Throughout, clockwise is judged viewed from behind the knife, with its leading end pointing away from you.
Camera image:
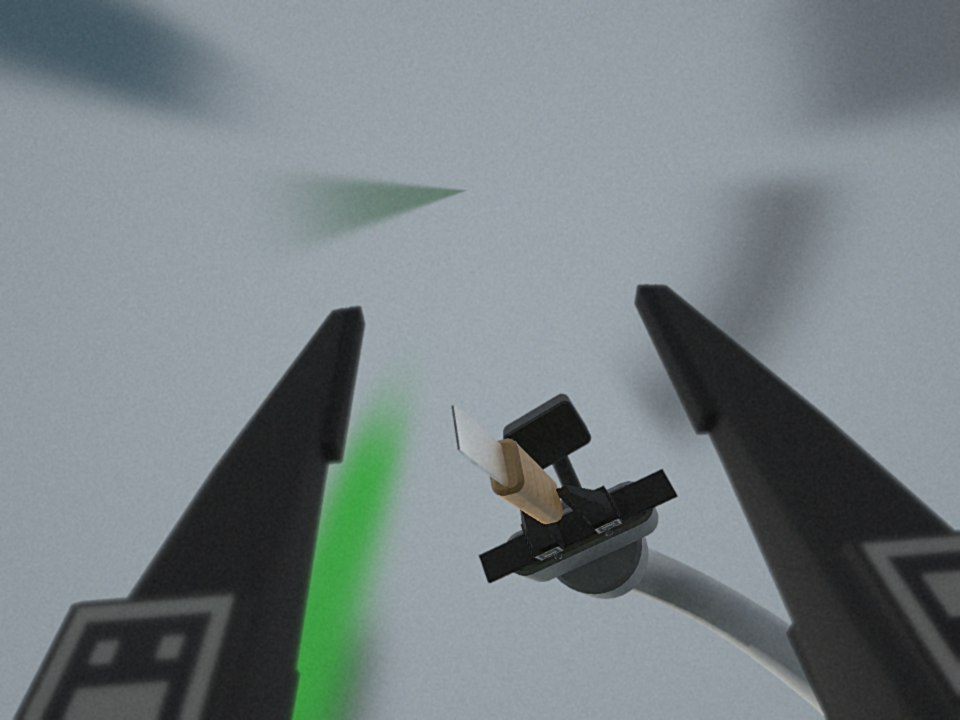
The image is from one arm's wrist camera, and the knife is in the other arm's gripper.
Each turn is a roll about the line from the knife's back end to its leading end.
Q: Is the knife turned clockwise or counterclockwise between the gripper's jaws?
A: counterclockwise
